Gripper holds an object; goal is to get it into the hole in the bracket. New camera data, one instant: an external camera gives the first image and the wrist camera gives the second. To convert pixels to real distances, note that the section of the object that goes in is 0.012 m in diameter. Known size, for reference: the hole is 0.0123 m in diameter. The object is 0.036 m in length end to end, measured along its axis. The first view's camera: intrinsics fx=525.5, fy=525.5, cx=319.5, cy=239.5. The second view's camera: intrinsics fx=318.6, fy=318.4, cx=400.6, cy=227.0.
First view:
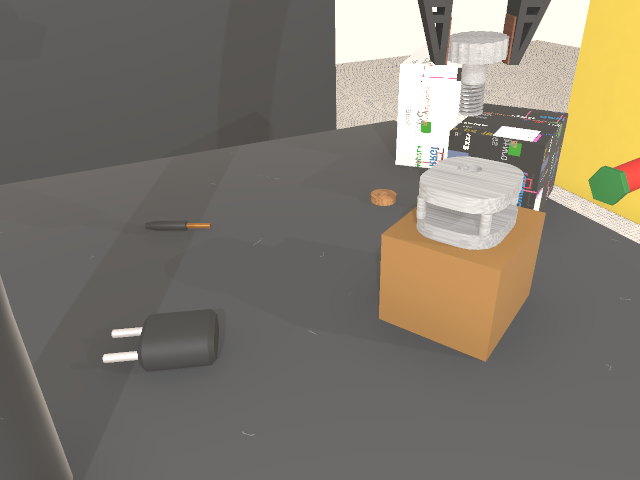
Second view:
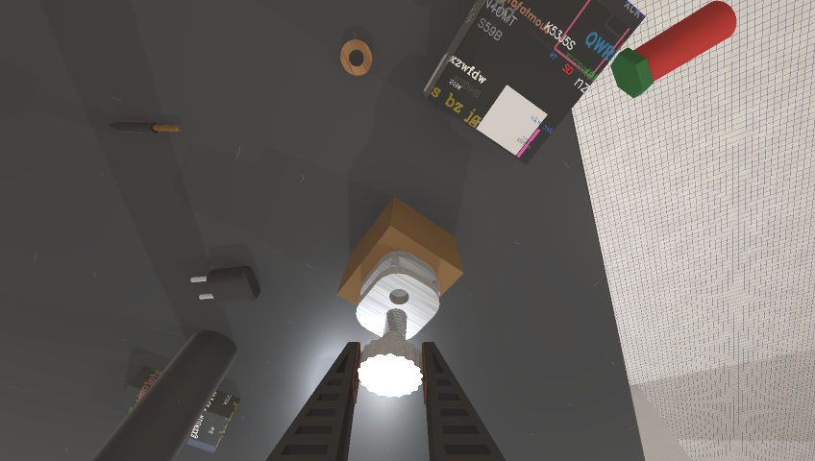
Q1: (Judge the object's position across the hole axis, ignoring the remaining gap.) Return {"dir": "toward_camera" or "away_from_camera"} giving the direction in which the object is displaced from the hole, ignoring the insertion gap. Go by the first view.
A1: {"dir": "away_from_camera"}

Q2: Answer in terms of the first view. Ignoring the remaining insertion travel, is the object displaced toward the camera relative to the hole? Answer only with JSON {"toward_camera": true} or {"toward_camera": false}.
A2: {"toward_camera": false}

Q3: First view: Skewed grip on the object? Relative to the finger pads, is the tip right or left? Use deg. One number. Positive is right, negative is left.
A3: 4

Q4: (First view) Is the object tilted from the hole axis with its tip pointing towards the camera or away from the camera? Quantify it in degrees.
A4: away, 3°

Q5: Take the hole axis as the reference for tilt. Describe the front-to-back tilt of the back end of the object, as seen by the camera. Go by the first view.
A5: Leaning toward the camera

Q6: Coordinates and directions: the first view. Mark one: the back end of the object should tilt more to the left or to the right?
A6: right

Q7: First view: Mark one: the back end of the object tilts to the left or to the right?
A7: left
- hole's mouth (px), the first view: (469,168)
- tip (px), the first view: (470,112)
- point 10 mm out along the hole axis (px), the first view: (471,149)
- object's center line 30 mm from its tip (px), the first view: (475,51)
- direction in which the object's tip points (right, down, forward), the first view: [0.07, 0.85, 0.53]
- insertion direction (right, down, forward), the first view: [0.03, 0.87, 0.49]
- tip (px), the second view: (396,316)
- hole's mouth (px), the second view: (399,296)
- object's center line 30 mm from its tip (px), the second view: (391,363)
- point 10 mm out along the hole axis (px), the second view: (398,307)
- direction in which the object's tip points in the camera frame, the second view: [0.07, -0.48, 0.88]
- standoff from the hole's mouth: 27 mm
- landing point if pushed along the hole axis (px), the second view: (398,286)
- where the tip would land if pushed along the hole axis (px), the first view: (465,162)

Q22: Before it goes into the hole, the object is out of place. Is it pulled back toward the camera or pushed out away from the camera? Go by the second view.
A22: Pulled back

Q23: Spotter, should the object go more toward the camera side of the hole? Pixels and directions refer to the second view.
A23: No

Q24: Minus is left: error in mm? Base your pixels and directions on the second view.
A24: -1 mm

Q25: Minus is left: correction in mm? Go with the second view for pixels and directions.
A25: 1 mm
